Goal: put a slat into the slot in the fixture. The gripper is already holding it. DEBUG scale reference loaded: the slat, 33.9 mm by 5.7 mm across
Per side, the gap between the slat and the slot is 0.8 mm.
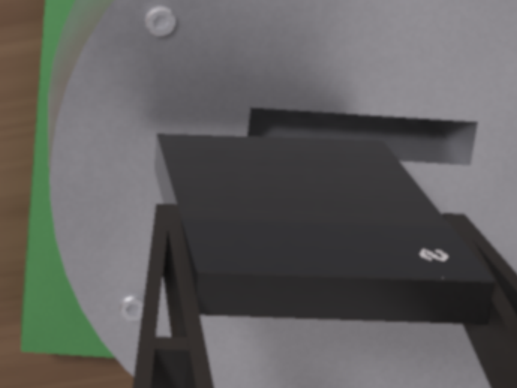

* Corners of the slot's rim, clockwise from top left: (250, 107), (478, 121), (470, 165), (245, 151)
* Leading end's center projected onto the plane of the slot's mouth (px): (257, 135)
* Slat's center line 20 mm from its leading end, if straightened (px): (299, 215)
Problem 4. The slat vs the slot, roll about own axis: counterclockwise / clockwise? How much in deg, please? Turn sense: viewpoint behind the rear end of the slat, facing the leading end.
2° counterclockwise
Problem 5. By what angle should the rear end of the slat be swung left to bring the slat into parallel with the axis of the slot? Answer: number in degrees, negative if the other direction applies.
0
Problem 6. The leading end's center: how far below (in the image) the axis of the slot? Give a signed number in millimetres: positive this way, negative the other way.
-0.1
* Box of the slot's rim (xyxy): [245, 107, 478, 165]
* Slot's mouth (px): (361, 136)
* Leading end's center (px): (267, 154)
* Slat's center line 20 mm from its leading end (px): (299, 215)
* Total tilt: 0°
